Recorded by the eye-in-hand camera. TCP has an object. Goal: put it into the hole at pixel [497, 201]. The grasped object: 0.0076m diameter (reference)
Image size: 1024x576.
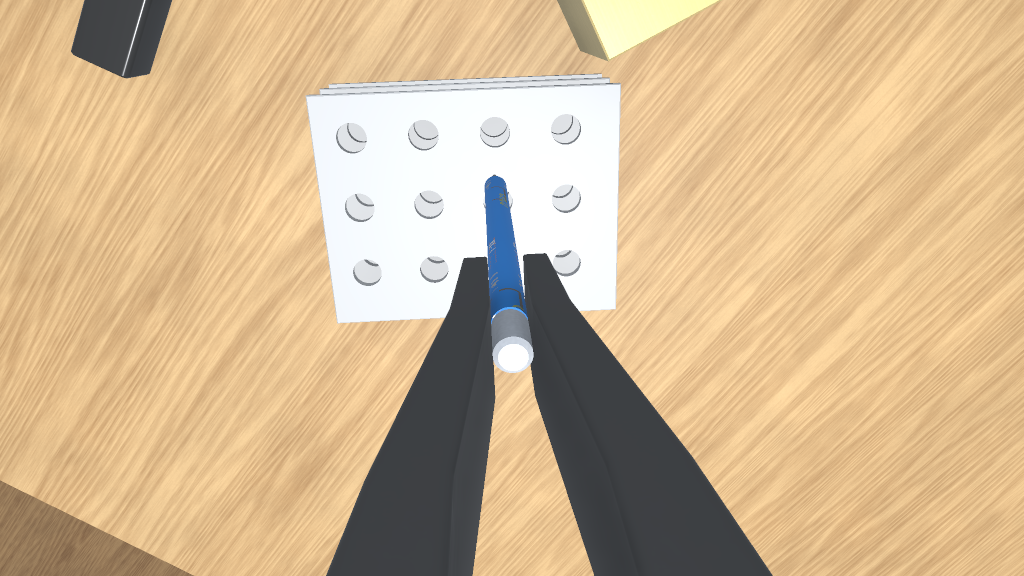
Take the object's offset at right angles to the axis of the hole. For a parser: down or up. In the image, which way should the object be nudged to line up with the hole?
down
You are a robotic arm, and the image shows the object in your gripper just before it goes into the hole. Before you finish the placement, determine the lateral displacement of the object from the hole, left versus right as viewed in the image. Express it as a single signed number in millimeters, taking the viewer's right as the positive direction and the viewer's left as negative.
-1.4 mm
